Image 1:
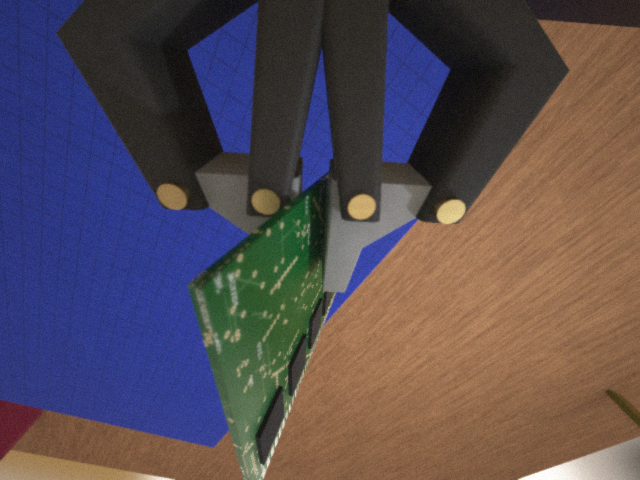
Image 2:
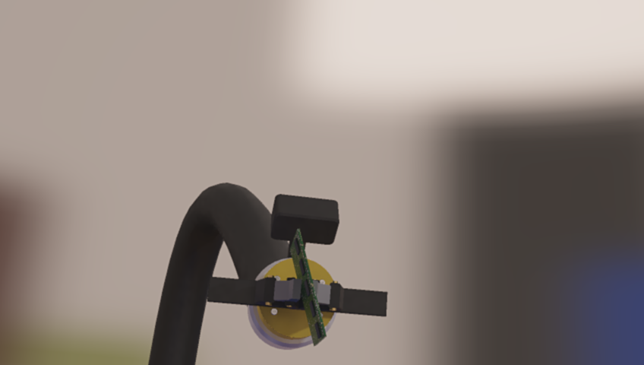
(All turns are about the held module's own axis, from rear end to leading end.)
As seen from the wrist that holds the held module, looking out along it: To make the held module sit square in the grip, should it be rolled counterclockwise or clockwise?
counterclockwise
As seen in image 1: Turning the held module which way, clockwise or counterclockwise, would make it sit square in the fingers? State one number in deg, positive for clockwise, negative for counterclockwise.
-18
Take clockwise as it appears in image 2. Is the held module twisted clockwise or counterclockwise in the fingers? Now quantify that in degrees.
counterclockwise, 18°
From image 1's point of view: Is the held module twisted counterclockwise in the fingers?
no
